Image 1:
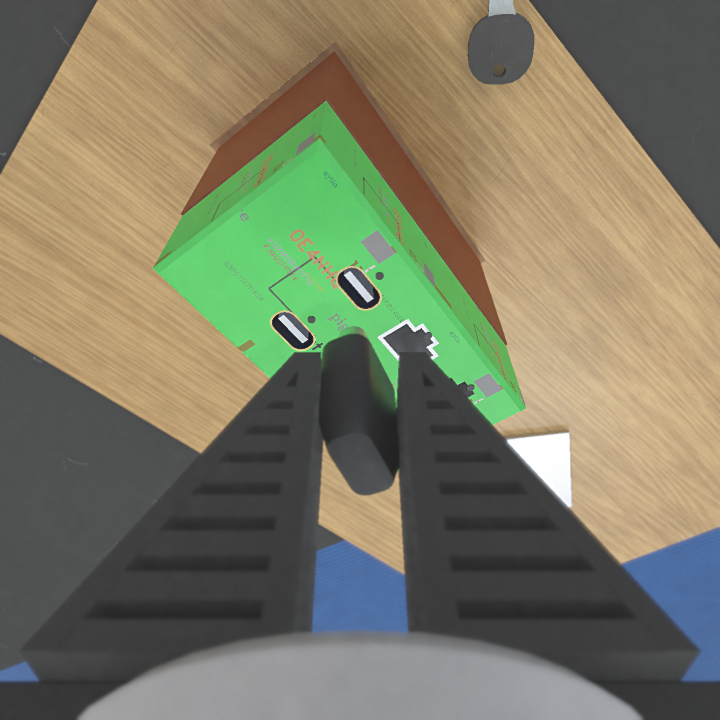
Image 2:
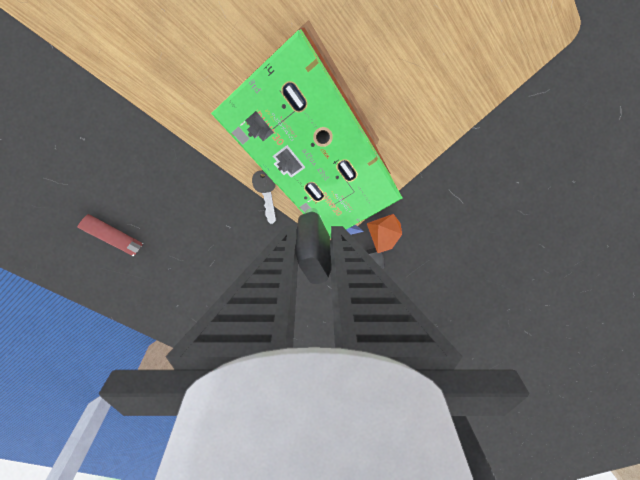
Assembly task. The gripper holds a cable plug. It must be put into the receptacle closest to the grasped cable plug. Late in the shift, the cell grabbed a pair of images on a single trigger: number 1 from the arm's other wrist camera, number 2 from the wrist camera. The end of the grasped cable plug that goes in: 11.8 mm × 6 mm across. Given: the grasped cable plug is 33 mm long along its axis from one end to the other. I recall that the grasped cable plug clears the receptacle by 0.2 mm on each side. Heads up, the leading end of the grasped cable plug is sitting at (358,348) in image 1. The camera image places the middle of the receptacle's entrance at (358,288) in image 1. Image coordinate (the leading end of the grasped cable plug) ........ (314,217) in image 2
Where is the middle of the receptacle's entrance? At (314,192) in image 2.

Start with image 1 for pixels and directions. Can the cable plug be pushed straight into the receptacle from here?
No. Roll the cable plug 13° counterclockwise, as seen from its rear end. Then push it straight in.
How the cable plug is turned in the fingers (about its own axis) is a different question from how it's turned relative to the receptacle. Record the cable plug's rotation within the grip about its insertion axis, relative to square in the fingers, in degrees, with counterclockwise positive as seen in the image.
+23°
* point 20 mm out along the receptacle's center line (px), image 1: (358,336)
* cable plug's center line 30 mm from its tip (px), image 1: (360,451)
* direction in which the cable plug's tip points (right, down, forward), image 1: [-0.01, -0.59, 0.81]
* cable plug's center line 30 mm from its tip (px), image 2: (313,265)
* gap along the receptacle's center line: 24.4 mm
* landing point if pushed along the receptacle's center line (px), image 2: (314,192)
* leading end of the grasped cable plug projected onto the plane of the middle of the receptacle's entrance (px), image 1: (359,288)
